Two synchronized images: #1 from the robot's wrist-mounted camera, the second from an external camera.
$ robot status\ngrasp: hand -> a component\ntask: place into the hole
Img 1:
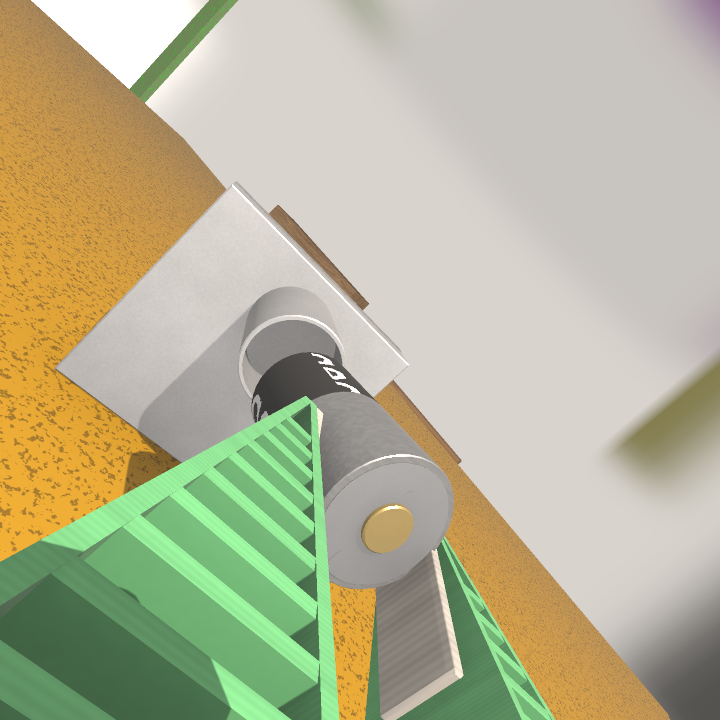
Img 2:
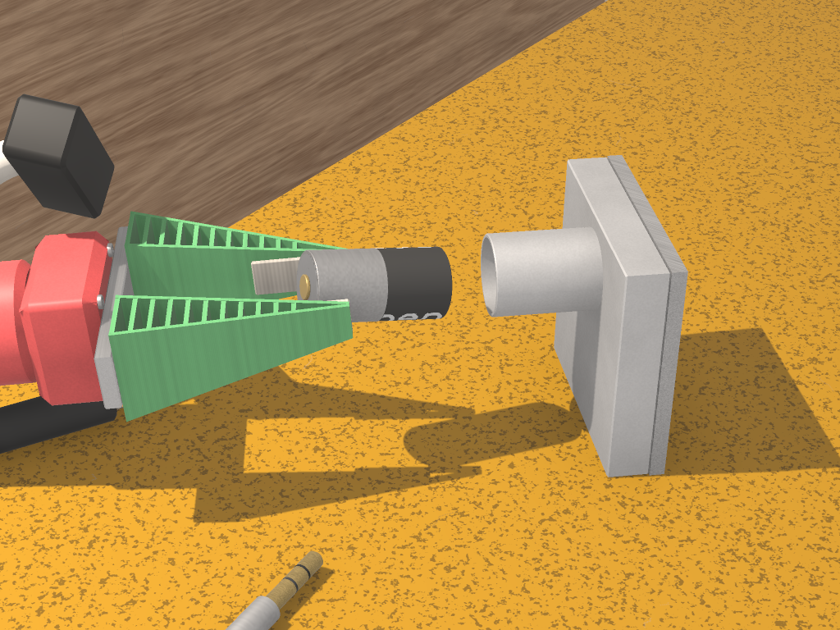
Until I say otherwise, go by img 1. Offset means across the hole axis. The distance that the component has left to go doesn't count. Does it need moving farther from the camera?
No.
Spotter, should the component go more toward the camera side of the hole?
Yes
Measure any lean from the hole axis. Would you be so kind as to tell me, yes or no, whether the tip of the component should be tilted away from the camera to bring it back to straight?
Yes
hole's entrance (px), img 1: [293, 367]
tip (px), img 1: [303, 401]
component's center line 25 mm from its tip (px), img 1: [336, 450]
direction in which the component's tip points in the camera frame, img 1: [-0.36, -0.34, 0.87]
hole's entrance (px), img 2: [488, 275]
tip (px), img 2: [439, 282]
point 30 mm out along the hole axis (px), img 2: [406, 281]
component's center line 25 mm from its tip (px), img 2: [374, 284]
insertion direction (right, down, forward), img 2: [0.99, -0.07, 0.15]
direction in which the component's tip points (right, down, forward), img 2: [0.93, -0.04, 0.36]
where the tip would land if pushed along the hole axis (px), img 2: [490, 279]
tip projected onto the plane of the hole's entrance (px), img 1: [300, 374]
